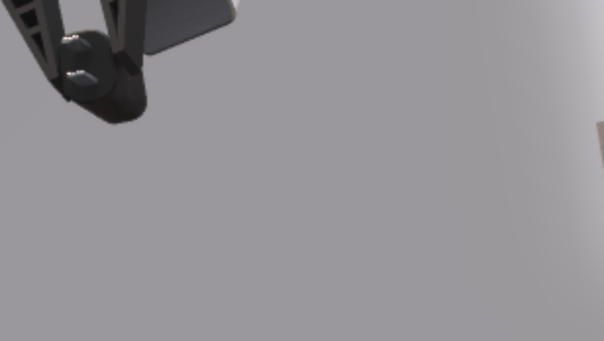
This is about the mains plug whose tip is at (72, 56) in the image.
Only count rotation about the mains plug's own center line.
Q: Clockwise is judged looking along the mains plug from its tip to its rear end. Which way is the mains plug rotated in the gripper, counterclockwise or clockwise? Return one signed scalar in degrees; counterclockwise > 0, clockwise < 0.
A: -9
